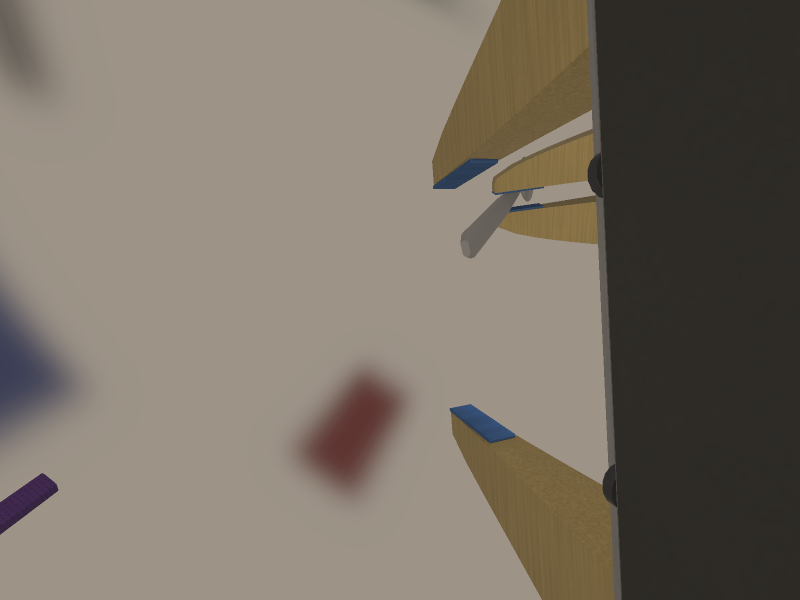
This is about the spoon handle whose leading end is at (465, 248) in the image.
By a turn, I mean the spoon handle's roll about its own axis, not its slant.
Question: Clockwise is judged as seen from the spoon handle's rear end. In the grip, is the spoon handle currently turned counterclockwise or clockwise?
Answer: Clockwise
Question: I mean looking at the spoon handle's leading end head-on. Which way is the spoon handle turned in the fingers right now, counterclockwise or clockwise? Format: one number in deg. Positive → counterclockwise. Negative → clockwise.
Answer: +8
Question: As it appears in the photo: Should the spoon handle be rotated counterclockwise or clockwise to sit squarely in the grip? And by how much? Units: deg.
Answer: Clockwise, 8°
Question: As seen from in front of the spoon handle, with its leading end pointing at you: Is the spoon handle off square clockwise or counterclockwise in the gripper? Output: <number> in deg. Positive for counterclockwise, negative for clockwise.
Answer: +8
